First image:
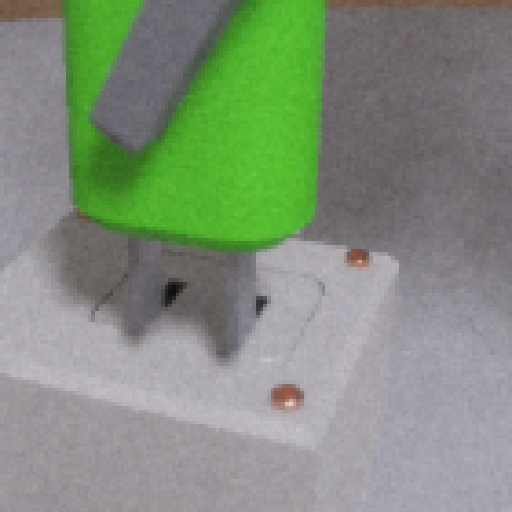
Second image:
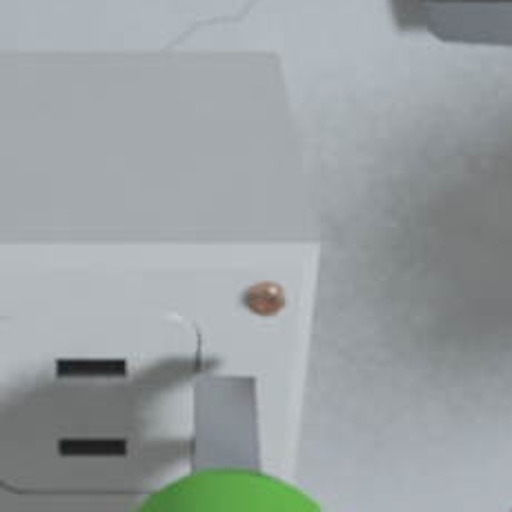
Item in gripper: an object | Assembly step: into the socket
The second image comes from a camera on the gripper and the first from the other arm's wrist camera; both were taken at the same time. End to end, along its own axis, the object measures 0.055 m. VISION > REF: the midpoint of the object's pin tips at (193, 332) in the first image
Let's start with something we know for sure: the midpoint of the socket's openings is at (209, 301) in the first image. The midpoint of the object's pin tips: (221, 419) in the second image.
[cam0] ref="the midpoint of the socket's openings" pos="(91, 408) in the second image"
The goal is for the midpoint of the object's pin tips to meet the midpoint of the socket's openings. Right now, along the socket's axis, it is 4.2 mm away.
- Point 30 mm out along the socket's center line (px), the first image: (206, 99)
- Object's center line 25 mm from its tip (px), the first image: (191, 143)
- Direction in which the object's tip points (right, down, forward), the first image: [-0.03, 0.91, 0.41]
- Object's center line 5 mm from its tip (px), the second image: (223, 459)
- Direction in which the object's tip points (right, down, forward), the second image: [0.05, -0.50, 0.86]
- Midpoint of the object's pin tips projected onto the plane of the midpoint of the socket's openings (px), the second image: (218, 387)
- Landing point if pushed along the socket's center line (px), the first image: (194, 359)

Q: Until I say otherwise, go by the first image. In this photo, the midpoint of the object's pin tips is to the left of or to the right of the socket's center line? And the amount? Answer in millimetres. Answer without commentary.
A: Left, 2.3 mm

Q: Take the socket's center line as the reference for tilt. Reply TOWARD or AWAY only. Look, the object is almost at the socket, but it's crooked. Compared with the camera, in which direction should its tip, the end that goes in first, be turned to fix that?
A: AWAY

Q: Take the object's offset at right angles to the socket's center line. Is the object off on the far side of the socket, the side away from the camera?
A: No

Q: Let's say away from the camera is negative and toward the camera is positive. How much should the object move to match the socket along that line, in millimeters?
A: -14.1 mm

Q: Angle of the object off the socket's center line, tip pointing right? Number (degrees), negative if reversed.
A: -0.9
